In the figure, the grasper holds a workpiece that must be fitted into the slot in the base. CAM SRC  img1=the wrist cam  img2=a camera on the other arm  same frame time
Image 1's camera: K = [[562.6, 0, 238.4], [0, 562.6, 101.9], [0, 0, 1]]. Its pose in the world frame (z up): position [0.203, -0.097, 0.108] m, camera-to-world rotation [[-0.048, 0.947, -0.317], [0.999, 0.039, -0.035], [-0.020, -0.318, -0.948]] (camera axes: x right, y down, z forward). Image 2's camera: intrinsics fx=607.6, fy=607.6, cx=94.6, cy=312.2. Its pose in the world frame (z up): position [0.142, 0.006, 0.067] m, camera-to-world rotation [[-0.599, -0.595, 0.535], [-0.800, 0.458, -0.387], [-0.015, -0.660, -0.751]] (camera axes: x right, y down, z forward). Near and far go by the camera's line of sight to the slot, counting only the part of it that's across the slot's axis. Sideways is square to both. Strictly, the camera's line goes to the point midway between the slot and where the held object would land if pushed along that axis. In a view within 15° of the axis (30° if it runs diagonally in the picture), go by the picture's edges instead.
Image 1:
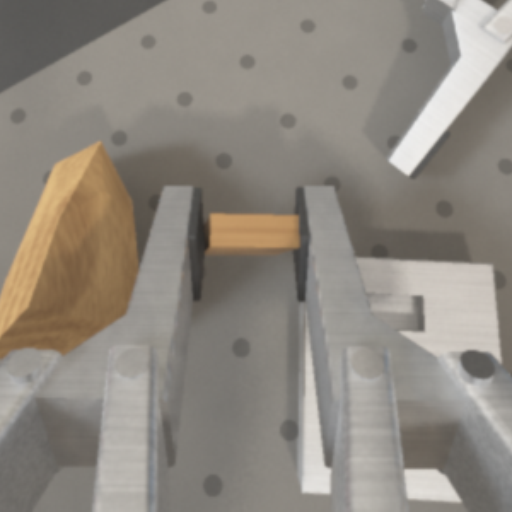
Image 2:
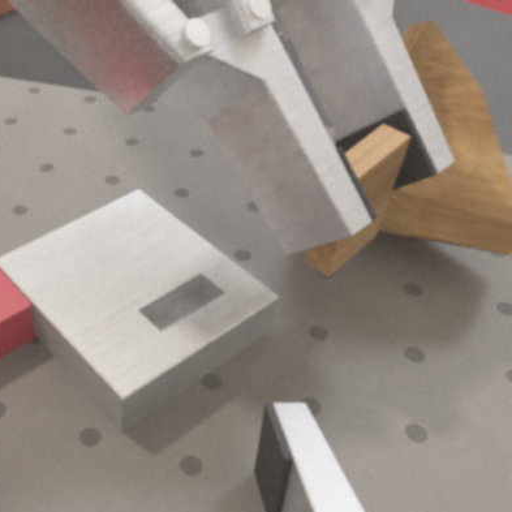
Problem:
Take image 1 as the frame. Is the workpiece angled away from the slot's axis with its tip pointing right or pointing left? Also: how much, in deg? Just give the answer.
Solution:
8.1° left
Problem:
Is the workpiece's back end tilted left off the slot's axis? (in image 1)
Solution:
No
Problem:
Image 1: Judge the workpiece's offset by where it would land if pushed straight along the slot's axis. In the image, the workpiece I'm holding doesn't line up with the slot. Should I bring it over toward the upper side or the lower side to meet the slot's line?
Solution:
lower
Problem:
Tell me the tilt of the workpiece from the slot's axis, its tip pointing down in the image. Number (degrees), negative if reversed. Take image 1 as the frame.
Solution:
-0.3
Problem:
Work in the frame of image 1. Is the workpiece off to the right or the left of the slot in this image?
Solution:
The left
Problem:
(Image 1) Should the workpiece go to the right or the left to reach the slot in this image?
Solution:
The right
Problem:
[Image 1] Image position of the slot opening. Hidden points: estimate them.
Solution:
[383, 311]
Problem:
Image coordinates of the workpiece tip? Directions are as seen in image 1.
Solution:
[238, 241]
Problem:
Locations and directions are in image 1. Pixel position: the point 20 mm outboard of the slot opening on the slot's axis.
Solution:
[405, 314]
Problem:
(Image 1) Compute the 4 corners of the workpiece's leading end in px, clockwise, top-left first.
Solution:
[202, 228], [273, 229], [274, 255], [201, 254]
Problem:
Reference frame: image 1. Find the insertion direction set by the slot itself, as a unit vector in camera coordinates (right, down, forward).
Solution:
[0.02, 0.32, 0.95]
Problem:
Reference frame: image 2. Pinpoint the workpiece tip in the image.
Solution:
[340, 249]
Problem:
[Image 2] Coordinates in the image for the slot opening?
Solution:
[182, 301]
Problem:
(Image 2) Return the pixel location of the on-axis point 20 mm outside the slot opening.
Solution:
[191, 234]
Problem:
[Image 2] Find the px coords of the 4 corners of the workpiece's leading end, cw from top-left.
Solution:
[305, 263], [353, 222], [376, 236], [327, 277]
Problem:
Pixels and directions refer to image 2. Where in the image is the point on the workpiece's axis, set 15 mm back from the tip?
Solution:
[354, 201]
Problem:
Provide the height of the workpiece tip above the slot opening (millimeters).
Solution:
6.4
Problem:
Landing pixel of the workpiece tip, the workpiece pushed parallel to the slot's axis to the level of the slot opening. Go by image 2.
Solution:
[333, 269]
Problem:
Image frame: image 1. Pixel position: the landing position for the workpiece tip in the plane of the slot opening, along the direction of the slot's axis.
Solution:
[238, 243]
